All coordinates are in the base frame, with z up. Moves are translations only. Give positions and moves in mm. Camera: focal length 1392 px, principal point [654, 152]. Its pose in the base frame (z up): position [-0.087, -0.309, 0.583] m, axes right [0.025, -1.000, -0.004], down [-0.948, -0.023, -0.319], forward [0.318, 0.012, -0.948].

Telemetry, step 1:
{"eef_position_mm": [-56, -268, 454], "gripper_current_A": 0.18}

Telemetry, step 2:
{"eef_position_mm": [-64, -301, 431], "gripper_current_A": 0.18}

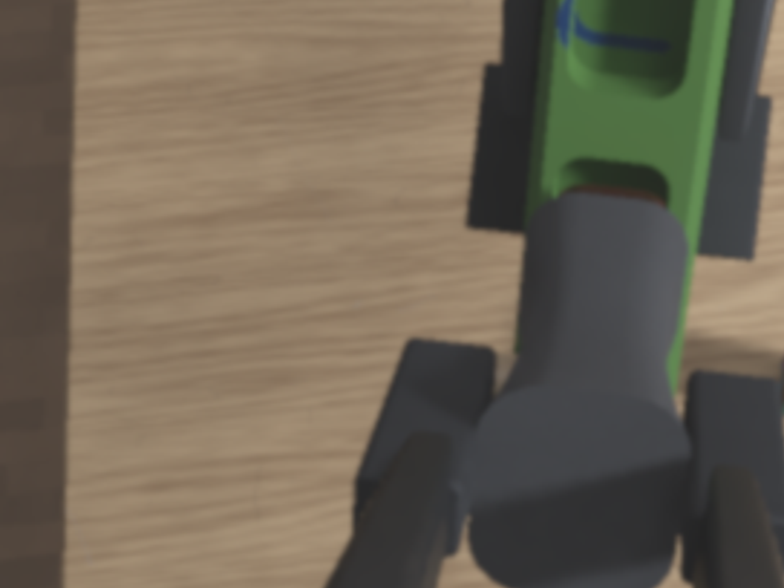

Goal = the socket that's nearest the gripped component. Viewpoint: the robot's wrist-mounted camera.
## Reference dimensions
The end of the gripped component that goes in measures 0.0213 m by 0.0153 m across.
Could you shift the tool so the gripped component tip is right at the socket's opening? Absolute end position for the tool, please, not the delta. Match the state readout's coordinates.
[-59, -301, 426]
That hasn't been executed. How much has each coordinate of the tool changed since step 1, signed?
[-8, -33, -23]
